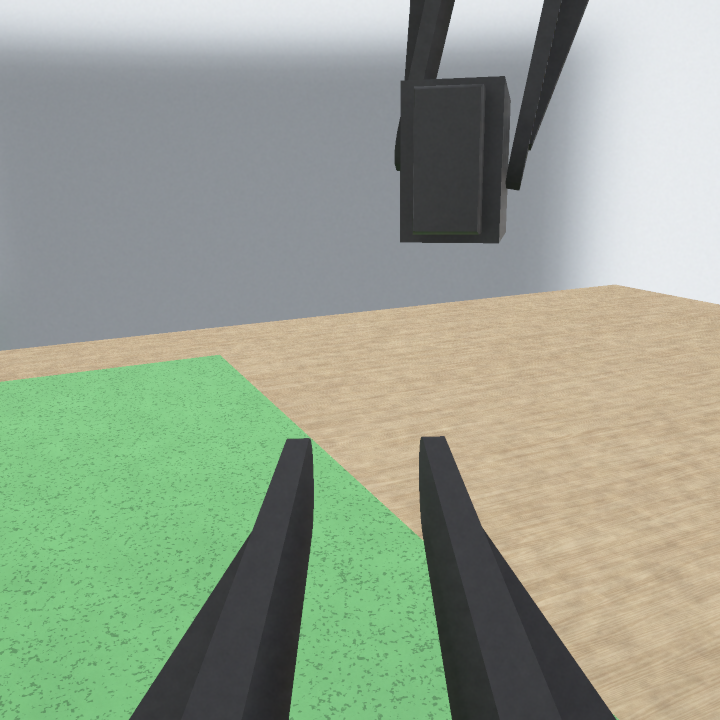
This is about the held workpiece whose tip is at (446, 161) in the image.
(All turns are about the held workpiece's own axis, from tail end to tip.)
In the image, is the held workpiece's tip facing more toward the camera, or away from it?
toward
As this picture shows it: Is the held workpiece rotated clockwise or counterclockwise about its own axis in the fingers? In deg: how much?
counterclockwise, 10 deg
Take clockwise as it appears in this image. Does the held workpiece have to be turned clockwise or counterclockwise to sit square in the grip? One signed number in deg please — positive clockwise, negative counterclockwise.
+10
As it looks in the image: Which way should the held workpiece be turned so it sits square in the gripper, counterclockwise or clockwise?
clockwise
